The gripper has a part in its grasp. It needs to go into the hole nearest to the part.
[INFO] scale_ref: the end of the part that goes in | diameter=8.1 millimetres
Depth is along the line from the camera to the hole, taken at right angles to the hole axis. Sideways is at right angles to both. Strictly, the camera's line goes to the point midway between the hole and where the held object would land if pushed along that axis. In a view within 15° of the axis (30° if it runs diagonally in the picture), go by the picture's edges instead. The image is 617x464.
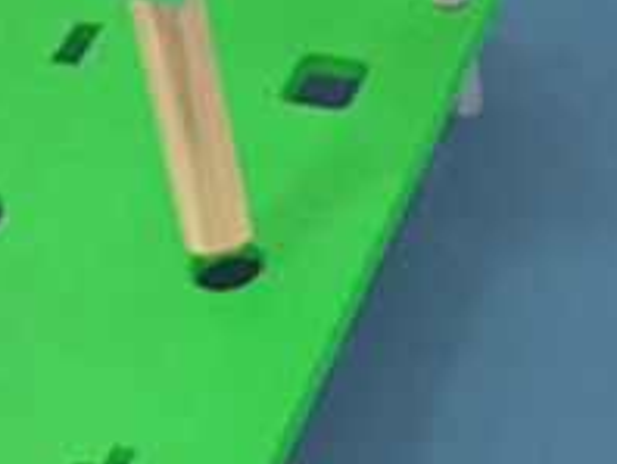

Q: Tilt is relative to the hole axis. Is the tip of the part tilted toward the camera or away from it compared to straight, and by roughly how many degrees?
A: Toward the camera, 20°
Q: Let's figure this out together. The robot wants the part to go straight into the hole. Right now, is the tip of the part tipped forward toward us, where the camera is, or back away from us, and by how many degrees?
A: Forward toward us, 20 degrees.
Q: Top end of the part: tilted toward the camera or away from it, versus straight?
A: Away
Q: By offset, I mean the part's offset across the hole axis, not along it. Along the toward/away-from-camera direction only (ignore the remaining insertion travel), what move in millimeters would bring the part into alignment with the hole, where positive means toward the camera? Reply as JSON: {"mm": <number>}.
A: {"mm": -1}
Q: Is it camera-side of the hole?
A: Yes.
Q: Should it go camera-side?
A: No.
